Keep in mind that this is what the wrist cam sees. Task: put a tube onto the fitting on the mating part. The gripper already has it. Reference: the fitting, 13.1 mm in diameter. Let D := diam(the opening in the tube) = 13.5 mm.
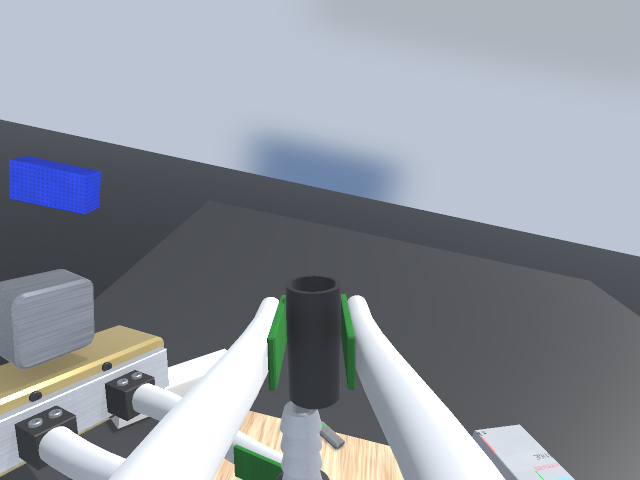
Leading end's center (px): (314, 393)
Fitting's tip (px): (300, 407)
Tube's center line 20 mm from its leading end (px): (313, 335)
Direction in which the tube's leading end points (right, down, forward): [0.01, 0.97, 0.23]
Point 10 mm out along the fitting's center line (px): (299, 377)
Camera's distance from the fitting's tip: 14.3 cm
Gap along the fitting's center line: 3.2 mm
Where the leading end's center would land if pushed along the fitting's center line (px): (314, 403)
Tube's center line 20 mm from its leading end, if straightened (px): (313, 332)
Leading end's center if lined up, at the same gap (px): (300, 398)

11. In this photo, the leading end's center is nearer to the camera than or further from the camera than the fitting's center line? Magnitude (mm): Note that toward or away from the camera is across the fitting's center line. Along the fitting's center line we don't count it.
2.2 mm further

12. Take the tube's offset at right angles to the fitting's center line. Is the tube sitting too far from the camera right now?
Yes

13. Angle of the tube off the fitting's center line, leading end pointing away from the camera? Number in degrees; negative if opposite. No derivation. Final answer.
4

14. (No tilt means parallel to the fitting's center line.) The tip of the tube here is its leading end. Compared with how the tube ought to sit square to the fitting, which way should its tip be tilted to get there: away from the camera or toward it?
Toward it

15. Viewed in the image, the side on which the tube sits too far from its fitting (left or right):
Right

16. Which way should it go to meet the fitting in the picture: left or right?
Left
